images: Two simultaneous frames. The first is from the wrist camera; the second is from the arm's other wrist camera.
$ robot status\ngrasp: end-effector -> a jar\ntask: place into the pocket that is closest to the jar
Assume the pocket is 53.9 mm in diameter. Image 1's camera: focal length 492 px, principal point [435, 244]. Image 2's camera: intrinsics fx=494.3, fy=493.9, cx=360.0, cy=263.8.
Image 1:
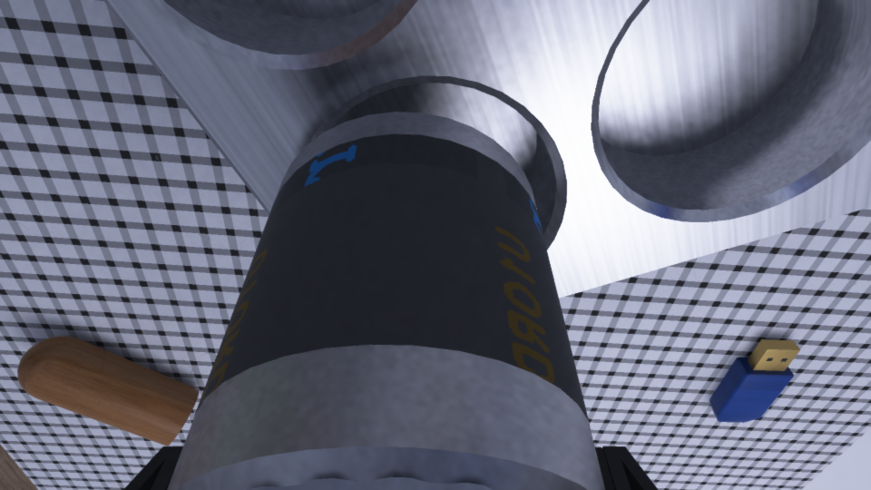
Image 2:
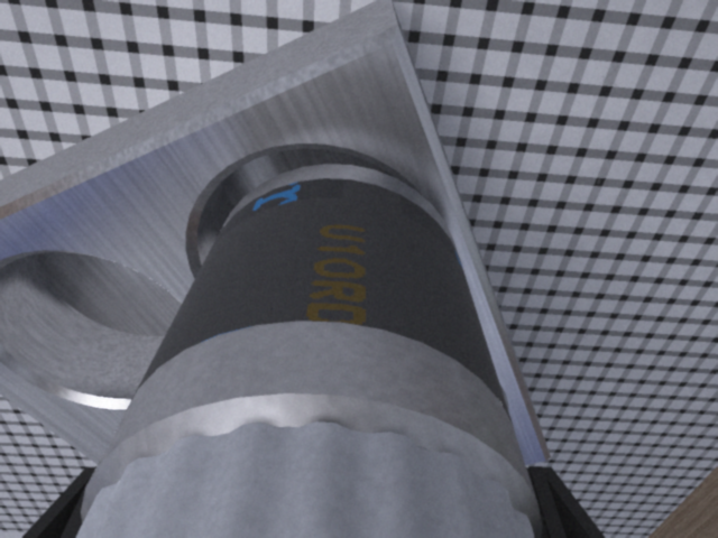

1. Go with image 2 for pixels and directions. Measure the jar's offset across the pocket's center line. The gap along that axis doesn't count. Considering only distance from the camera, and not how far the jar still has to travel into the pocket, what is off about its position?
It is too close to the camera
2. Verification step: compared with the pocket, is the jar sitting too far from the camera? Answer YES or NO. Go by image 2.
NO
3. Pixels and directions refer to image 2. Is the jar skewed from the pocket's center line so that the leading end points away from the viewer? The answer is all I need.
Yes
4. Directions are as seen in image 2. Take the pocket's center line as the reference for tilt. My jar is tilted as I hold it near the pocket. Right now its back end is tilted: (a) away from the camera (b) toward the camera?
b
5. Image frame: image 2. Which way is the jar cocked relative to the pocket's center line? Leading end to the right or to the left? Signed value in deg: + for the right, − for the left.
1
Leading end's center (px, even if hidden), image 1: [408, 221]
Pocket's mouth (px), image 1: [432, 209]
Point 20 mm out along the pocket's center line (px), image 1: [432, 269]
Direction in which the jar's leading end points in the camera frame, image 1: [-0.01, -0.69, 0.73]
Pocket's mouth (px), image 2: [315, 262]
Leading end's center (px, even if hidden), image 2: [337, 274]
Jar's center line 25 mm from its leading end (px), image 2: [330, 351]
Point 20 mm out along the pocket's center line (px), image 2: [308, 324]
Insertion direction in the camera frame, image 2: [0.00, -0.61, 0.79]
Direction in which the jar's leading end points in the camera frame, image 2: [0.01, -0.53, 0.85]
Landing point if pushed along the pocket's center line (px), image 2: [337, 262]
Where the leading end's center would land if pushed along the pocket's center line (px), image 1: [409, 209]
